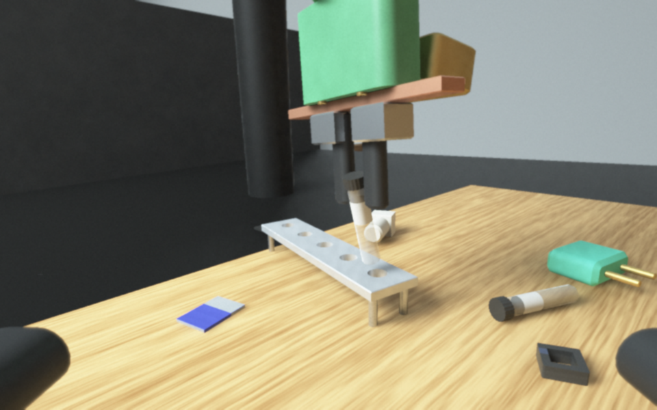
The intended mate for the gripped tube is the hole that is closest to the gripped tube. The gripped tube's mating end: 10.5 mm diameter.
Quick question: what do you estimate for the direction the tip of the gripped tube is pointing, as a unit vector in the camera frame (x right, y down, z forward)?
[0.22, 0.90, 0.39]

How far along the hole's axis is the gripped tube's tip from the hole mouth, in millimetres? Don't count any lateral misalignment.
7.0 mm

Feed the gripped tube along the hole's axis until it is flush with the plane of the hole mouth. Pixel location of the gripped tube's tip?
[371, 271]

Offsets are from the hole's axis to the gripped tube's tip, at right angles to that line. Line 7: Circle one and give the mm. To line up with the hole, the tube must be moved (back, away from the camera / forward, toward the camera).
Forward, toward the camera, 2.5 mm

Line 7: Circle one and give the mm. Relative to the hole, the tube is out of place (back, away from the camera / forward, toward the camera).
Back, away from the camera, 2.5 mm

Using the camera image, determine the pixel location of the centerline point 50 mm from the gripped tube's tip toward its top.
[355, 181]

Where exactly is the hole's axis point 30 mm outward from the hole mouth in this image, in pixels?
[377, 223]

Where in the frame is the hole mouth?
[377, 273]

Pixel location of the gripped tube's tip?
[371, 260]

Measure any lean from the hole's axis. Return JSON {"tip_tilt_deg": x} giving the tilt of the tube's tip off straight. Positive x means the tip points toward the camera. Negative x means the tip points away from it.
{"tip_tilt_deg": -10}

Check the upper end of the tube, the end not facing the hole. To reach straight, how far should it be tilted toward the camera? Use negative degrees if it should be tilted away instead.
-10°

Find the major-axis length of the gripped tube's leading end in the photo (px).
16 px

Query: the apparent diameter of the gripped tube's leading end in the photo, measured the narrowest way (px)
9 px

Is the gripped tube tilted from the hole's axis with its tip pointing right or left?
right

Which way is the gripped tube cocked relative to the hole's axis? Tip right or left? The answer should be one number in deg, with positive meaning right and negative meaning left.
9

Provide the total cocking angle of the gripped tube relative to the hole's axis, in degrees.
14°
